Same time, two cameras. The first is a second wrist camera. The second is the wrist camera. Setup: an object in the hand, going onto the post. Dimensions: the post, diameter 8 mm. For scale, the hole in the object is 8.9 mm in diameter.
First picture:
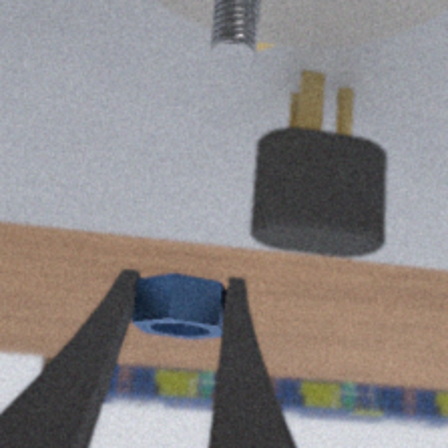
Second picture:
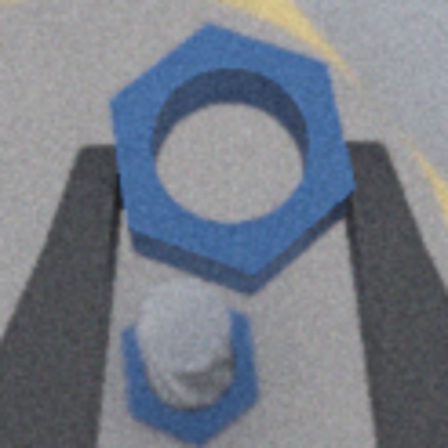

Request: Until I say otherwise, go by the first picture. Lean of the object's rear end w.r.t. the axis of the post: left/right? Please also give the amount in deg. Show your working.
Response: Leading end at x=185, y=285
10 mm back along its center line: x=177, y=351
If it were straight, that would be at x=178, y=351
The difference has a component of 0.7 px left
At about 6.85 px/mm, that's 0.7 / 6.85 = 0.1 mm
Its rear end leans asin(0.1 / 10) = 1° that way, so its leading end points right
Answer: left, 1°
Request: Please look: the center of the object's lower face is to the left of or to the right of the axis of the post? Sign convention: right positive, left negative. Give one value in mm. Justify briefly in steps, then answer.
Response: Leading end at x=185, y=285, post at x=232, y=56
Gap along the axis ≈ 39.0 mm
Pushed straight on, it lands at x=208, y=59
Its miss has a component of 24.1 px left
Scale that way ≈ 6.11 px/mm
Offset = 24.1 / 6.11 = 3.9 mm
Answer: -3.9
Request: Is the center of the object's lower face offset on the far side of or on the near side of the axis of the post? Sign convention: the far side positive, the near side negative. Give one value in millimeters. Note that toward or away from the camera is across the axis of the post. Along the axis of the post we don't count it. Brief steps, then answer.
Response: Leading end at x=185, y=285, post at x=232, y=56
Gap along the axis ≈ 39.0 mm
Pushed straight on, it lands at x=208, y=59
Its miss has a component of 6.6 px to the far side
Scale that way ≈ 3.2 px/mm
Offset = 6.6 / 3.2 = 2.1 mm
Answer: 2.1
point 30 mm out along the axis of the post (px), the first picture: x=216, y=227
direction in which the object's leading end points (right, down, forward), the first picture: [0.06, -0.95, 0.30]
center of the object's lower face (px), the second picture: x=229, y=175
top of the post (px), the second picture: x=182, y=321
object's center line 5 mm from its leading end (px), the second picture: x=230, y=151
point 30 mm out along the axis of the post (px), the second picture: x=168, y=240
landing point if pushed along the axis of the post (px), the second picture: x=230, y=298
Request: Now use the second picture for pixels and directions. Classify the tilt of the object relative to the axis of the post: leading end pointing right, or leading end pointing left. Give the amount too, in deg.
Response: left, 1°
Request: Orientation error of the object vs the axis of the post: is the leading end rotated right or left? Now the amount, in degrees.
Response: left, 1°
